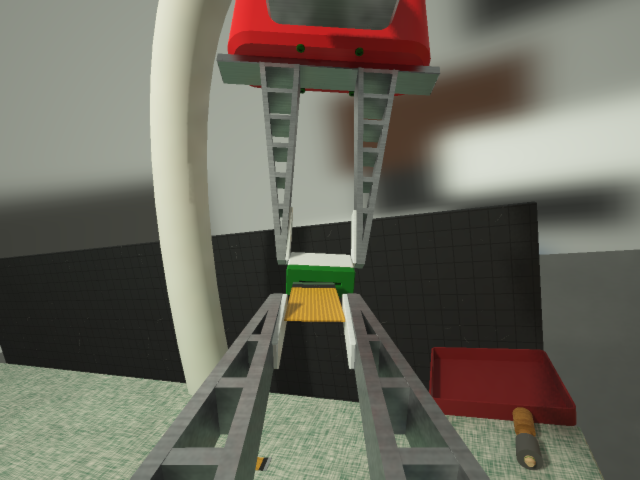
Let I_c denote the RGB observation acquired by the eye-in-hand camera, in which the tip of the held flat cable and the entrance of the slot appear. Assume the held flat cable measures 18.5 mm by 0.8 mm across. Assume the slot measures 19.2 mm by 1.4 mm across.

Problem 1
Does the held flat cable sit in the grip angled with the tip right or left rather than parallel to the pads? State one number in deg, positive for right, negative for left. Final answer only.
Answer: -1
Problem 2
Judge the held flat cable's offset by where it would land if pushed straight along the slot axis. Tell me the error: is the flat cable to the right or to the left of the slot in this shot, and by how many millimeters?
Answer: To the left, 3.1 millimeters
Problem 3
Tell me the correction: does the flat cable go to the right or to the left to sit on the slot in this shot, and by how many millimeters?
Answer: To the right, 3.1 millimeters
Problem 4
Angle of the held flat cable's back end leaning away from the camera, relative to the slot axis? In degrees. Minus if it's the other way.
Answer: -12
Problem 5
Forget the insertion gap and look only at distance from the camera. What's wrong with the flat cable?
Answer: Too close to the camera.
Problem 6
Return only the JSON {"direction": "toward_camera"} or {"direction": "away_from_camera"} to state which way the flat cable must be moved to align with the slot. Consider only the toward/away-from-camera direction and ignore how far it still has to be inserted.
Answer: {"direction": "away_from_camera"}
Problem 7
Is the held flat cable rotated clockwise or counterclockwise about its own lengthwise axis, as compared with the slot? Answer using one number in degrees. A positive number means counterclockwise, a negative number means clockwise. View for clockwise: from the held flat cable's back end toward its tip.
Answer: 2
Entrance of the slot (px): [320, 283]
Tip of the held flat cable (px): [313, 283]
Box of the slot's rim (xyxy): [299, 281, 341, 286]
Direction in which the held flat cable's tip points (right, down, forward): [-0.03, -0.10, 0.99]
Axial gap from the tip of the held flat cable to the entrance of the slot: 2.5 mm
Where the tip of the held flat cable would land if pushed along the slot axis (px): [313, 281]
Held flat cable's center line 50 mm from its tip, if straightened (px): [311, 350]
